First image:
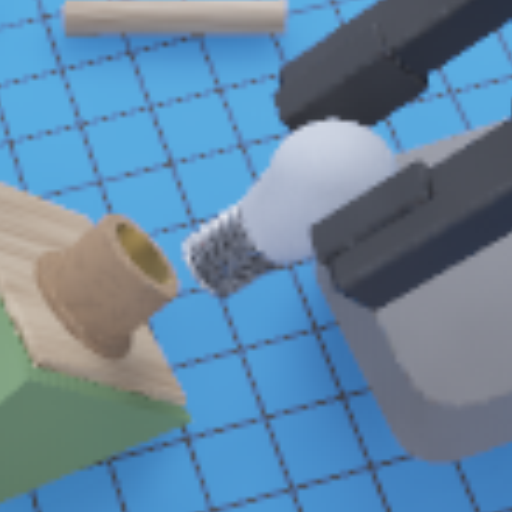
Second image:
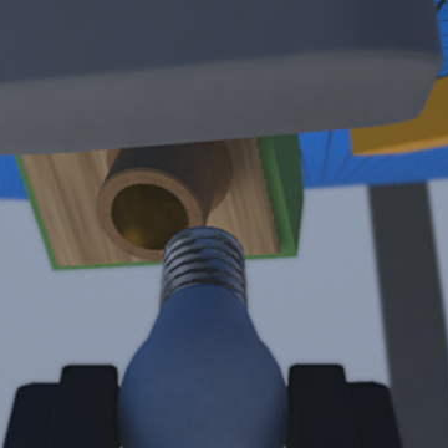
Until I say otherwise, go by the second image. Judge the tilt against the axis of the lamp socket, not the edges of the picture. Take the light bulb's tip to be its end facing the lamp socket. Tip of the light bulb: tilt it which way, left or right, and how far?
11° to the right
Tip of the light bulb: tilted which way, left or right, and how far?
11° to the left
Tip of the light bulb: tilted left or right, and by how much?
Left by 11°
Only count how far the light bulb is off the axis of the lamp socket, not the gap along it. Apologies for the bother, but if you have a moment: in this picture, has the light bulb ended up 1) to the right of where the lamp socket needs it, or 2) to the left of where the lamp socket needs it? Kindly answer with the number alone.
1
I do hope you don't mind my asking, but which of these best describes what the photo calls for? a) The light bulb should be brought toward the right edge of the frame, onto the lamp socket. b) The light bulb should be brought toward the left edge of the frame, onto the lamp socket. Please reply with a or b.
b
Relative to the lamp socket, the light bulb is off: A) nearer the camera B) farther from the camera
A
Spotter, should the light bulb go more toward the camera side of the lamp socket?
No
